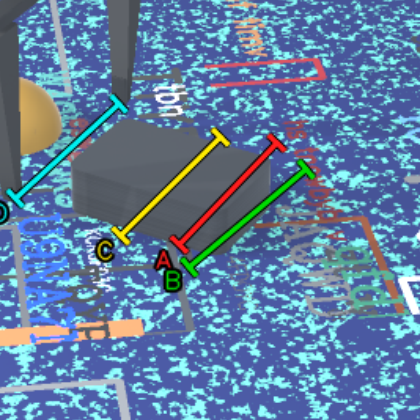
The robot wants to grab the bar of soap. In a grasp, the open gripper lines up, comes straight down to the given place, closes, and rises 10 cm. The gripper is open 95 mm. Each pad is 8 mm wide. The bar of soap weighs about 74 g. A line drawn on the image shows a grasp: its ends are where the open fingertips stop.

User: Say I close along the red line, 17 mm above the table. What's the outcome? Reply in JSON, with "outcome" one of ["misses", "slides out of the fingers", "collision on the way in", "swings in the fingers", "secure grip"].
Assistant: {"outcome": "secure grip"}
